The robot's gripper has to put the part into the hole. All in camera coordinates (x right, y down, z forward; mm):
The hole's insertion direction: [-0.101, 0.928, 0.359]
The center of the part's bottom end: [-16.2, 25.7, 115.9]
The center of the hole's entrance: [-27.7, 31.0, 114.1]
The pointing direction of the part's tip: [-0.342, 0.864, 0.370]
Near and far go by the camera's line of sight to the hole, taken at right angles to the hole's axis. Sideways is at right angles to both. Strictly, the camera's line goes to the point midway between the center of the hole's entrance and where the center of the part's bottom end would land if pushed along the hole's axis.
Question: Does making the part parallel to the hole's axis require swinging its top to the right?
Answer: no
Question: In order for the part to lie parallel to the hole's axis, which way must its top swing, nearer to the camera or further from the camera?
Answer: further
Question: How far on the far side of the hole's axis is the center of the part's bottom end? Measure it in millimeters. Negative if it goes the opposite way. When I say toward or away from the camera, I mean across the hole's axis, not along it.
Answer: 1.8
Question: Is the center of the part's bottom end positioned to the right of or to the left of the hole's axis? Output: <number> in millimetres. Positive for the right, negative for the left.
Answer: 11.4
